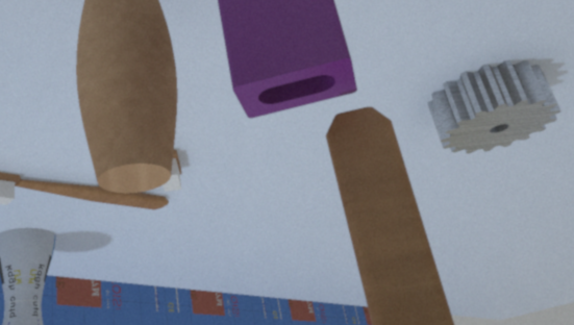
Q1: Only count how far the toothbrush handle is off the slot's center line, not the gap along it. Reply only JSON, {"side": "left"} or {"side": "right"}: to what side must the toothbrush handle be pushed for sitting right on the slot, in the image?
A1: {"side": "left"}

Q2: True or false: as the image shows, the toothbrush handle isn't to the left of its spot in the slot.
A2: True

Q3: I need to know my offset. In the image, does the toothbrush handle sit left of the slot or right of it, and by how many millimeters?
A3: Right of it, 10.6 mm

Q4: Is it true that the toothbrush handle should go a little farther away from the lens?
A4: No

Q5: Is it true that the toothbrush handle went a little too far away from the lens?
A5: Yes

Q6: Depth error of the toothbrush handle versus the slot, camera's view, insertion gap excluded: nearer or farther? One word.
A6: farther
